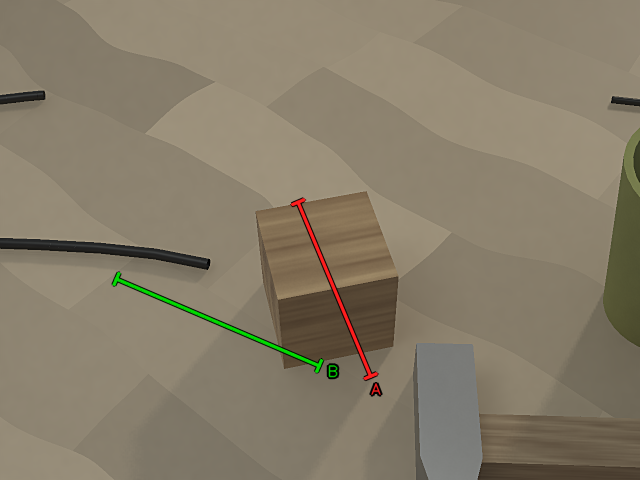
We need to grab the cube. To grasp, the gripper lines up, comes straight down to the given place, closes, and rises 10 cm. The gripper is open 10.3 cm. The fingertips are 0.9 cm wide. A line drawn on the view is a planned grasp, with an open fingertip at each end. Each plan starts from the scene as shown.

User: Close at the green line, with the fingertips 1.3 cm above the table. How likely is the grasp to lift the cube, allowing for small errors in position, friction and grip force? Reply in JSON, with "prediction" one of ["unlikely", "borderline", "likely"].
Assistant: {"prediction": "unlikely"}

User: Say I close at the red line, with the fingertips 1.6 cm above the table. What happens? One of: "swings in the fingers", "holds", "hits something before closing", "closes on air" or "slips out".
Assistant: holds
